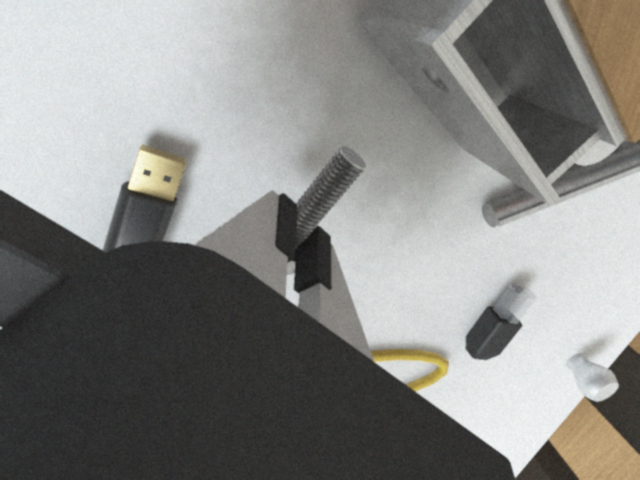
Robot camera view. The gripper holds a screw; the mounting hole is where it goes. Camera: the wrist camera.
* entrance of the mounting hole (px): [434, 79]
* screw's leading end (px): [353, 156]
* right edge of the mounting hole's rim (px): [448, 92]
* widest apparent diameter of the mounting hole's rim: 38 px
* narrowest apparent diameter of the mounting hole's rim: 8 px
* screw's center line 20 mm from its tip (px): [305, 216]
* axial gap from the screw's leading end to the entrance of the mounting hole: 24.8 mm
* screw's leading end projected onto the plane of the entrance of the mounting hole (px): [432, 71]
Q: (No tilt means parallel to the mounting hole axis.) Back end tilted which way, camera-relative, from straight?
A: Away from the camera.
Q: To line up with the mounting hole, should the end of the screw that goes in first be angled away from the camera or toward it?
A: away
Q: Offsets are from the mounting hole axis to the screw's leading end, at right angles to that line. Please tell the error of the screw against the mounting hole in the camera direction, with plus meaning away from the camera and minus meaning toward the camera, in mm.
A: -4.3 mm
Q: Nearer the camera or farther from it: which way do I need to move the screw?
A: Farther from it.
